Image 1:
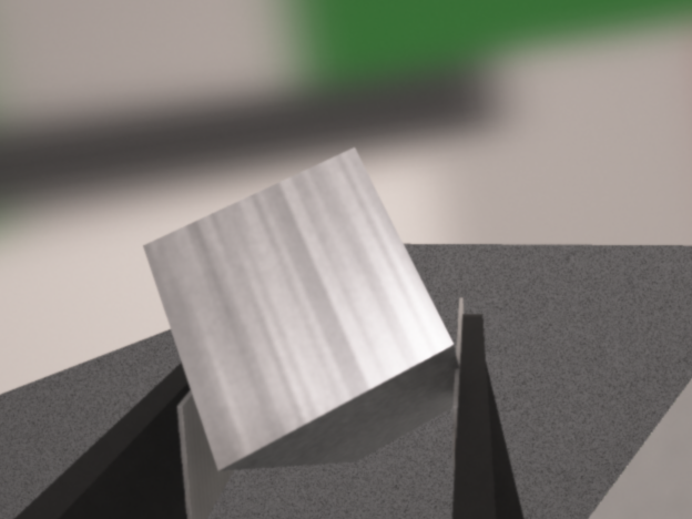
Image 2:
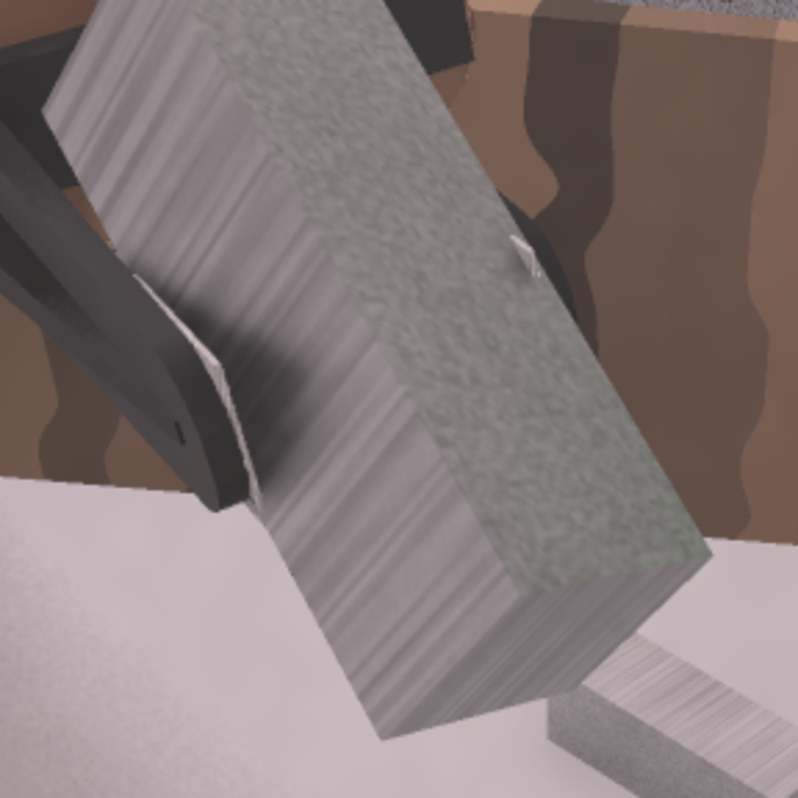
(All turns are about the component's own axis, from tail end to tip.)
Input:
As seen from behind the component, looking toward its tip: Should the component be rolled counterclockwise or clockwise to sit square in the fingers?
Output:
Clockwise

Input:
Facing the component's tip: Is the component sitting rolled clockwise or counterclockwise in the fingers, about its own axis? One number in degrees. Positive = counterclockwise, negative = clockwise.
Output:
-28

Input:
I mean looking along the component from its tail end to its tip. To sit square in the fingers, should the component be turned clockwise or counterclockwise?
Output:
Clockwise
